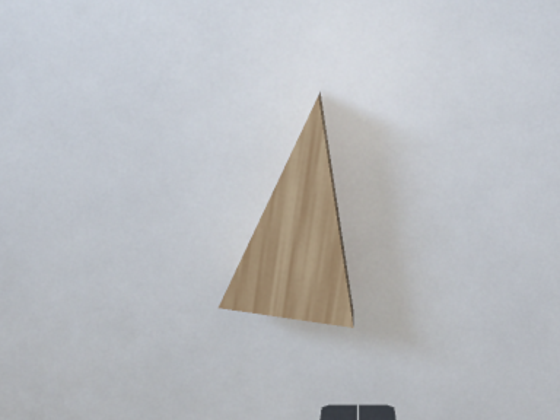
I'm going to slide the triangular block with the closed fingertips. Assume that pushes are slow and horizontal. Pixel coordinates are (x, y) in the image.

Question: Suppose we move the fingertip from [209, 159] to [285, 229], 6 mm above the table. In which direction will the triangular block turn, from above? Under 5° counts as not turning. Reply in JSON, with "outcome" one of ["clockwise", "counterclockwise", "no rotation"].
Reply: {"outcome": "no rotation"}
